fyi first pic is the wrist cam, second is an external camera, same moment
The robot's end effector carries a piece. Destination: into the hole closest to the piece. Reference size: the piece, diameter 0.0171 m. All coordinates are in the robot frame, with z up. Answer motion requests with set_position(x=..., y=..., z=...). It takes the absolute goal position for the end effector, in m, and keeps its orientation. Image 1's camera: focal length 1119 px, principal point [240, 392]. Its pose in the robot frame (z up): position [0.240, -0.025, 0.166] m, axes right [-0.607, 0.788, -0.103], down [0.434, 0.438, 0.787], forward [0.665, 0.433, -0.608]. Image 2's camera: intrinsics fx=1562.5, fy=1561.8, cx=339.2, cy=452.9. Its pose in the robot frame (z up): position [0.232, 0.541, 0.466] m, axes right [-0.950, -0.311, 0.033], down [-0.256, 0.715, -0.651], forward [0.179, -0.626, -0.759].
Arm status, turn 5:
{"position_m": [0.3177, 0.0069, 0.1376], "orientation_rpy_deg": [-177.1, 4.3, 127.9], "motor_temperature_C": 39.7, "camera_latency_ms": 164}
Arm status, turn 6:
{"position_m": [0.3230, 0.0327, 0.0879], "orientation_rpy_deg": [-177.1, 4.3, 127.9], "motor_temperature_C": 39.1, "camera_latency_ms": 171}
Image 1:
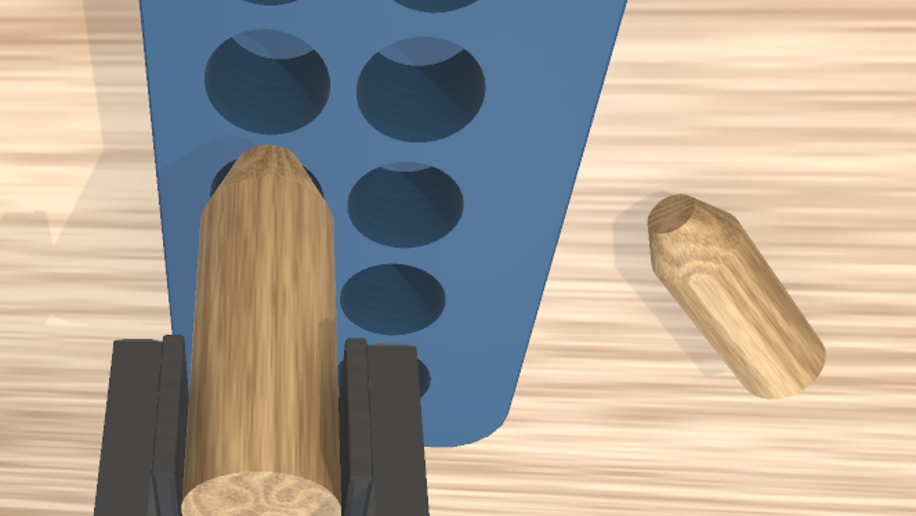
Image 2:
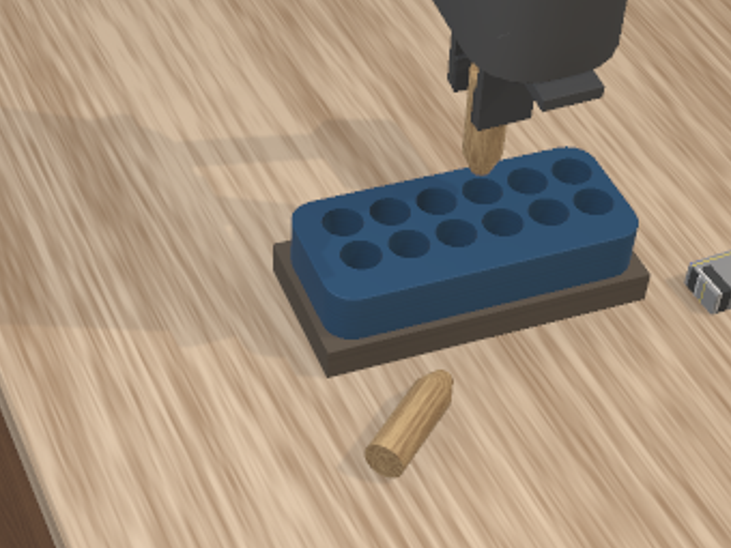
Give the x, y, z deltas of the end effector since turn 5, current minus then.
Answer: [0.0053, 0.0258, -0.0497]
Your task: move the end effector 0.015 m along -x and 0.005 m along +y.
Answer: set_position(x=0.3080, y=0.0377, z=0.0879)
